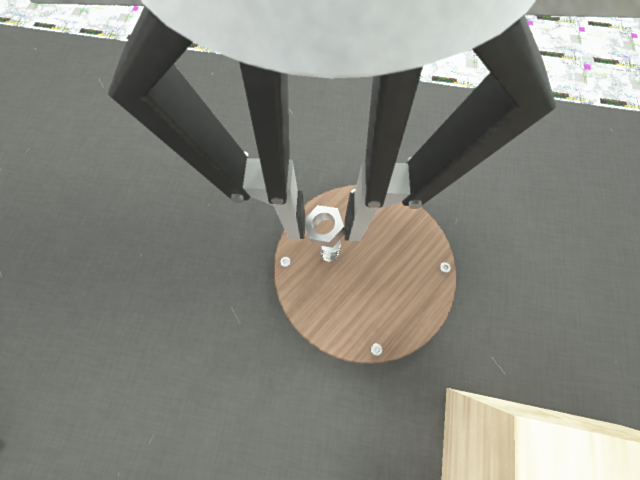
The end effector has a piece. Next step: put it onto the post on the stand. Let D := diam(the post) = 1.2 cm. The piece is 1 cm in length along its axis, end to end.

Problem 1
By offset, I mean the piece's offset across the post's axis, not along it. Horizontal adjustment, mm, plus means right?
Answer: 2.9 mm

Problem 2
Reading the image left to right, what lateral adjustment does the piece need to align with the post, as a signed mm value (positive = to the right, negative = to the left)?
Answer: +2.9 mm

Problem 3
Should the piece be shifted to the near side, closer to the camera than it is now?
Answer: Yes

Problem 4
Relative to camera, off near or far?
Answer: Far

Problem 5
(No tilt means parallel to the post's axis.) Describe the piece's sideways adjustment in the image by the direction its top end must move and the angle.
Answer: Right, 11.5°

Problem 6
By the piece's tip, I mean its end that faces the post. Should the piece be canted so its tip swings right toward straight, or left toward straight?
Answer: Left

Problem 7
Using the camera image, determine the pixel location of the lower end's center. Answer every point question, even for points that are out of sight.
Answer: (326, 230)

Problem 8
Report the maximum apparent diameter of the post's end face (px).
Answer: 19 px

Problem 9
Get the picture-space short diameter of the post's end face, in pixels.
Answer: 18 px

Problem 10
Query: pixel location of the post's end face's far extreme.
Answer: (331, 233)

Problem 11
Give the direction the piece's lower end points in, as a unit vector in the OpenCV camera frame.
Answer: [0.20, 0.33, 0.92]

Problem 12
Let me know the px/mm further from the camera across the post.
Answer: 1.6

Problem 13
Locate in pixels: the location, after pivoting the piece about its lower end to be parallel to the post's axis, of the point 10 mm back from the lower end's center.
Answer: (327, 223)
